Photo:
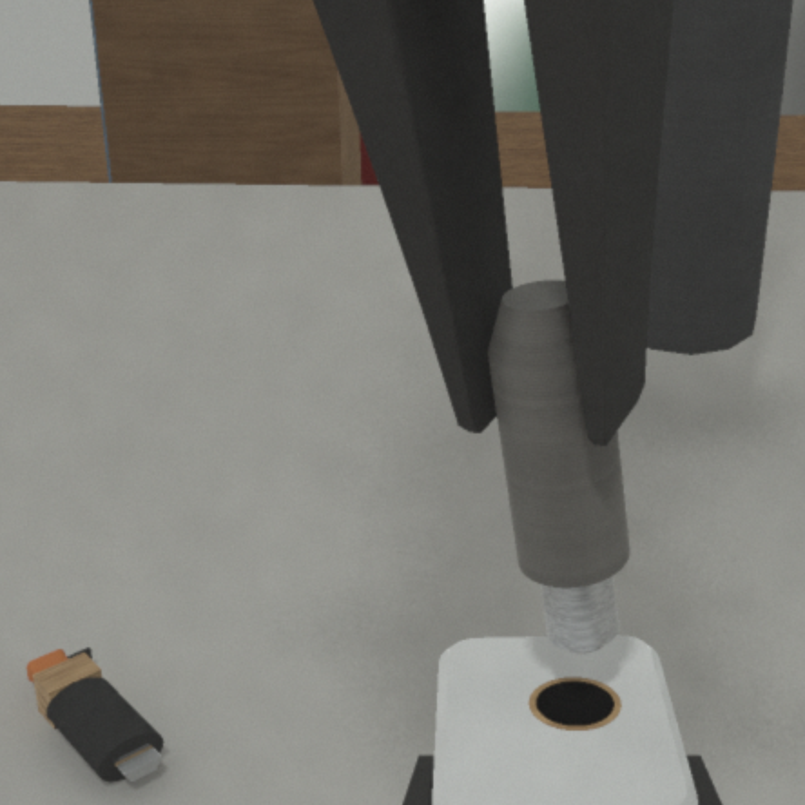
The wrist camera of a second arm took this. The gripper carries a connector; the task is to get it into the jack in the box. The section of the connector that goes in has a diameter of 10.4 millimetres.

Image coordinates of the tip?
(584, 637)
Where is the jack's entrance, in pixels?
(575, 703)
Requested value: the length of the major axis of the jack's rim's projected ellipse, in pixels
79
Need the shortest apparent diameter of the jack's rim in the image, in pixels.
45
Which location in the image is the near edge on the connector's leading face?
(584, 653)
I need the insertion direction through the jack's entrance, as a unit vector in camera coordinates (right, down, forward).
[0.00, 0.96, 0.28]
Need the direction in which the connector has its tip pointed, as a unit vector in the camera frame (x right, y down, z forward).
[0.12, 0.92, 0.38]
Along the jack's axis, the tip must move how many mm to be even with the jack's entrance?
8.2 mm
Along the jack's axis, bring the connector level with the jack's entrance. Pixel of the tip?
(583, 687)
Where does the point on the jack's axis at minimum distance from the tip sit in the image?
(575, 652)
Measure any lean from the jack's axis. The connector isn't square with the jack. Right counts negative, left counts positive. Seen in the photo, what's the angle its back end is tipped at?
7°
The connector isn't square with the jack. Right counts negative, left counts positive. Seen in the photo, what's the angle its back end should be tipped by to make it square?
-7°
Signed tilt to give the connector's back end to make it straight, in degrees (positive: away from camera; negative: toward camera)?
+7°
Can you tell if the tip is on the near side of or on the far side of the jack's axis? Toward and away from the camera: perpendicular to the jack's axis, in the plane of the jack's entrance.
far side
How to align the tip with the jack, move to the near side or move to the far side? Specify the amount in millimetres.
3.9 mm to the near side
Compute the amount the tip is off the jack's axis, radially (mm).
4.1
